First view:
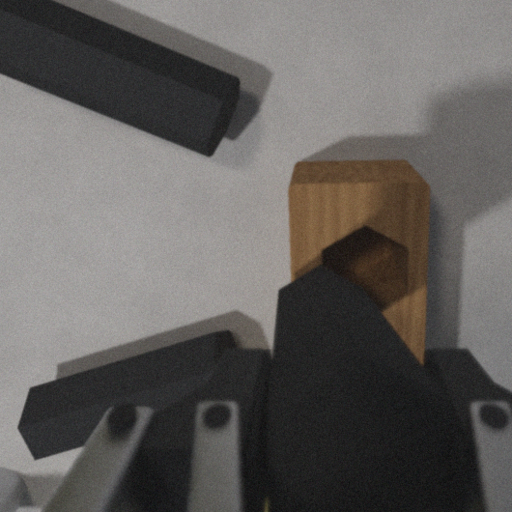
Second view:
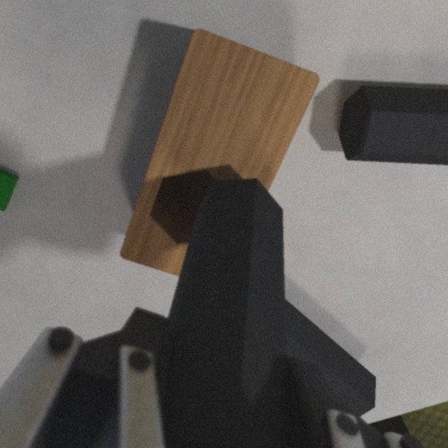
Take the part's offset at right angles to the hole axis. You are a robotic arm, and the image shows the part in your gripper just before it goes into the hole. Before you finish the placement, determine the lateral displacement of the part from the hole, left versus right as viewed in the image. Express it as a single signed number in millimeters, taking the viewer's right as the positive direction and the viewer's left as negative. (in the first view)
-17.4 mm

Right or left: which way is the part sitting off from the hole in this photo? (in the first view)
left

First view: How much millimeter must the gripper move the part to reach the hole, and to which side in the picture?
17.4 mm to the right

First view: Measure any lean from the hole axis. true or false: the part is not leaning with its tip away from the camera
false

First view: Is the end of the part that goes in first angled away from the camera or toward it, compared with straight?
away

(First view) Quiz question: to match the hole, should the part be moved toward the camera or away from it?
Toward it

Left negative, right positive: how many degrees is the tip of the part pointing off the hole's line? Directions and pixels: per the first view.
-6°
